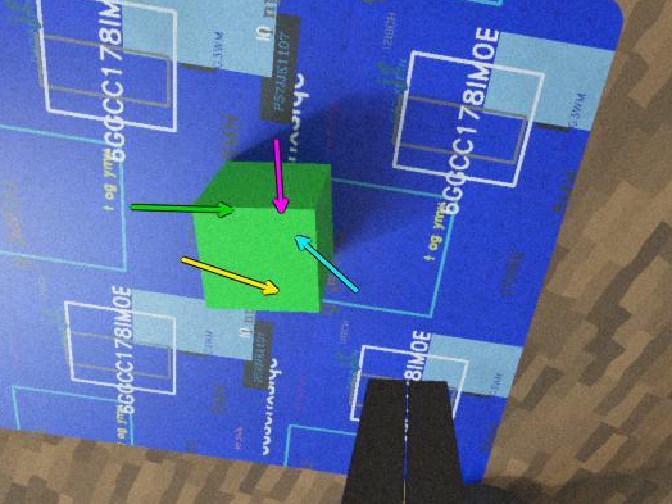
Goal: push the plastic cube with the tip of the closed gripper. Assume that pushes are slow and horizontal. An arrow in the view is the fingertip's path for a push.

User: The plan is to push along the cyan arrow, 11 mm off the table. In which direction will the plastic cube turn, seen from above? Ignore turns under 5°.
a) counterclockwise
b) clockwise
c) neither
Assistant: c
